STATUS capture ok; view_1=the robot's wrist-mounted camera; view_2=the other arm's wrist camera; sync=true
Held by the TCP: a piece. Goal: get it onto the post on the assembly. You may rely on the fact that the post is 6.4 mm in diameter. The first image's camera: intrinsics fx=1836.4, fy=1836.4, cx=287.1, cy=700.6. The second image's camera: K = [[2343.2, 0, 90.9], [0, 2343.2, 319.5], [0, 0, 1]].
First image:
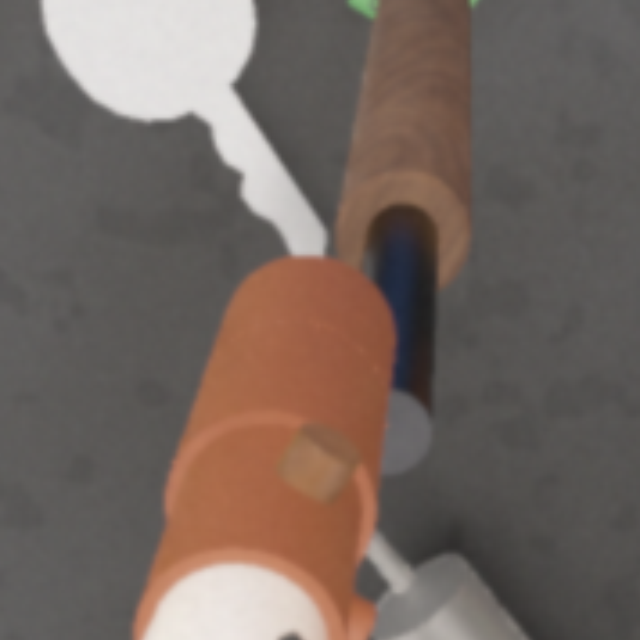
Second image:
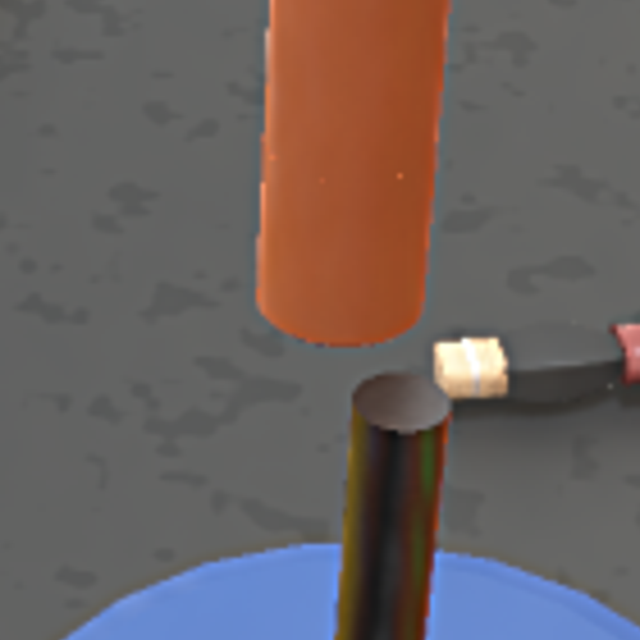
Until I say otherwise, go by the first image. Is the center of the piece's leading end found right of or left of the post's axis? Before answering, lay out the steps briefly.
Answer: Leading end at [309, 337], post at [384, 432]
Gap along the axis ≈ 2.0 mm
Pushed straight on, it lands at [311, 326]
Its miss has a component of 87.1 px left
Scale that way ≈ 14.97 px/mm
Offset = 87.1 / 14.97 = 5.8 mm
=> left
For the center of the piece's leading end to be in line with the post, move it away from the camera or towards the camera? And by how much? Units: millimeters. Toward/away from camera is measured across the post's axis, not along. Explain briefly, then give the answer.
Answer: The first image: leading end at [309, 337], post at [384, 432]
The second image: leading end at [339, 303], post at [401, 401]
Let g be the gap along the axis, d the offset away from the first image's camera, and s the offset to the right in the first image
s ≈ -5.8 mm
In the first image it looks -5.6 mm out along the axis: 0.42 g + 0.91 d + 0.05 s = -5.6
In the second image it looks 6.2 mm out along the axis: 0.8 g - 0.59 d - 0.09 s = 6.2
Solving: g = 2.1 mm, d = -6.8 mm
=> away, 6.8 mm
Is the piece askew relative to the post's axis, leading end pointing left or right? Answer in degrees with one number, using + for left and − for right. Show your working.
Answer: Leading end at [309, 337]
30 mm back along its center line: [262, 541]
If it were straight, that would be at [266, 561]
The difference has a component of 5.8 px left
At about 19.56 px/mm, that's 5.8 / 19.56 = 0.3 mm
Its rear end leans asin(0.3 / 30) = 1° that way, so its leading end points right
=> -1
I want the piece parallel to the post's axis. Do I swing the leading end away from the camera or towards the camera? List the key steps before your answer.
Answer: If it were straight, the piece would be seen about 22° from end-on
It's seen about 20° from end-on
Its rear end leans 22 - 20 = 2° towards the camera, so its leading end points away from the camera
=> towards
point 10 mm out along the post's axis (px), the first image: [378, 499]
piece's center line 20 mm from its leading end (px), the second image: [357, 34]
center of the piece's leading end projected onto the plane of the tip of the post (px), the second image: [338, 327]
